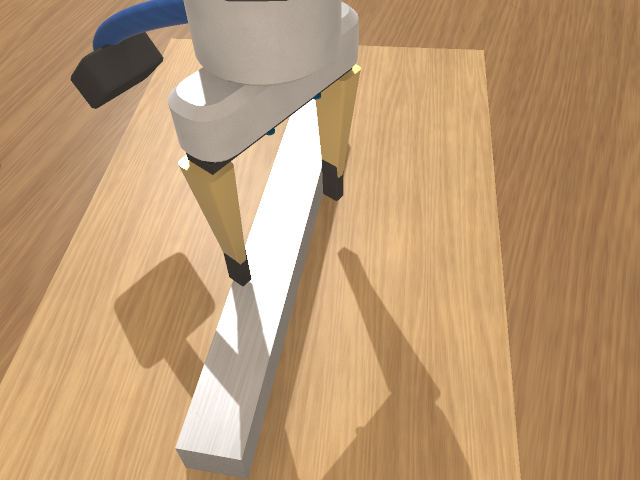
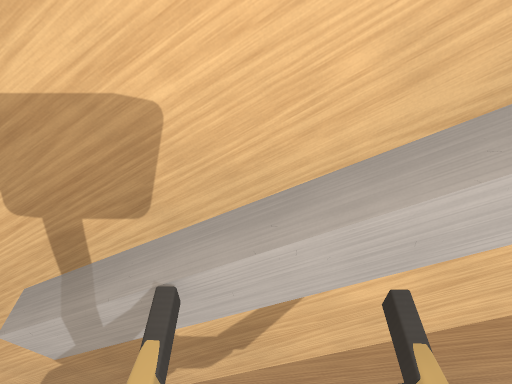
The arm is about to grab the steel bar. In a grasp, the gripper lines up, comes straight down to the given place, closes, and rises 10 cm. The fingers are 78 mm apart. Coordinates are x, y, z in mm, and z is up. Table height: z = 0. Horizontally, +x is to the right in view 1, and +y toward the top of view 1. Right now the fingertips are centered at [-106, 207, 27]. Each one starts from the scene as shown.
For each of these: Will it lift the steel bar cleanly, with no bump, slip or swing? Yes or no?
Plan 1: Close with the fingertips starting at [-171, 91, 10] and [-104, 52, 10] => No
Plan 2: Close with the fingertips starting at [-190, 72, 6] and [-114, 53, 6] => No
